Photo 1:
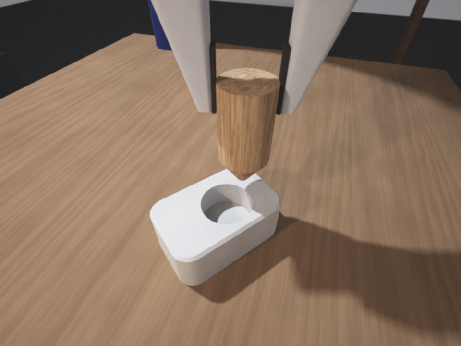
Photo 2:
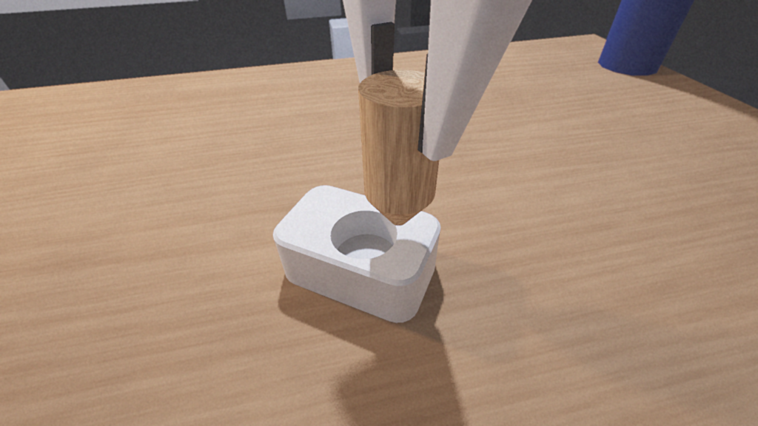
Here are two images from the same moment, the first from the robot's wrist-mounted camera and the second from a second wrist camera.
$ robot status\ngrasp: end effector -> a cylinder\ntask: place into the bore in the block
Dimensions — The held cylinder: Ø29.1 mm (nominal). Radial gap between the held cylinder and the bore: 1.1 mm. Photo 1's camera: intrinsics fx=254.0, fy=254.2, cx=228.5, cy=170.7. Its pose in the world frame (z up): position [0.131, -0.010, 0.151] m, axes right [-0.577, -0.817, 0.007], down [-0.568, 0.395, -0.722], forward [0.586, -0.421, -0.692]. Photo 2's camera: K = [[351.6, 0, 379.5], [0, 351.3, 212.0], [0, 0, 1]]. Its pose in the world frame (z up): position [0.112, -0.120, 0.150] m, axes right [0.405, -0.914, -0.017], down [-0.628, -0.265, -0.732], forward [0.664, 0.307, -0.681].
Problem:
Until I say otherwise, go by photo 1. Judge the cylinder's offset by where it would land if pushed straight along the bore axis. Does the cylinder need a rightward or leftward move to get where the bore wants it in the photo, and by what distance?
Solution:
Leftward, 9.2 mm
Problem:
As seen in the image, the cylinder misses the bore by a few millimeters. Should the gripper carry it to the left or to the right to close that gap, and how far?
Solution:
To the left, 9.2 mm
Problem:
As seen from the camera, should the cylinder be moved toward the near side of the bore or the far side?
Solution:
near
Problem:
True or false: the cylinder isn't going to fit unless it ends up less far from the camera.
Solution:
True
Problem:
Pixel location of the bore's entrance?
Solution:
[226, 202]
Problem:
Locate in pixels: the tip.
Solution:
[242, 176]
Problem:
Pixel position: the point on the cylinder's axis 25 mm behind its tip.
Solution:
[244, 144]
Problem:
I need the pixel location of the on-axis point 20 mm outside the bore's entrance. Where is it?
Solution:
[226, 179]
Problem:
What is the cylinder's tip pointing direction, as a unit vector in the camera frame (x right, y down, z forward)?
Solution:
[0.00, 0.72, 0.69]
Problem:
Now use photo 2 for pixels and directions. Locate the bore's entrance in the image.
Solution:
[363, 232]
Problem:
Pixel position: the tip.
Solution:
[398, 220]
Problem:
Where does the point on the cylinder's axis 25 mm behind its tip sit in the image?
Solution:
[400, 175]
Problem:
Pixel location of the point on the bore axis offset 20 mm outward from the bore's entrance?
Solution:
[361, 200]
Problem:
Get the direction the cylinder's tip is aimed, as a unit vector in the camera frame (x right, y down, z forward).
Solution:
[0.02, 0.73, 0.68]
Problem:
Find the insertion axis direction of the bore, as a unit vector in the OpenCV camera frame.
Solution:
[0.02, 0.73, 0.68]
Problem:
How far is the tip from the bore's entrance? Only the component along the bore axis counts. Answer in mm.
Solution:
9.3 mm
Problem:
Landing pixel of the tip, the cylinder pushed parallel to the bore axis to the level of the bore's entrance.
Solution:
[398, 235]
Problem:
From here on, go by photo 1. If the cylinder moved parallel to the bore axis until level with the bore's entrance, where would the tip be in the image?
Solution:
[241, 187]
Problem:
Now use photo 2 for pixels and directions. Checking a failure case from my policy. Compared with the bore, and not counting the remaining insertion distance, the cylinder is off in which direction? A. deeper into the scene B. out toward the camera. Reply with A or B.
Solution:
B
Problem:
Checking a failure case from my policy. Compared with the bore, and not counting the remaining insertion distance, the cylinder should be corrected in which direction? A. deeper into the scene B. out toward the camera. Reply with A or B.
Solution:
A
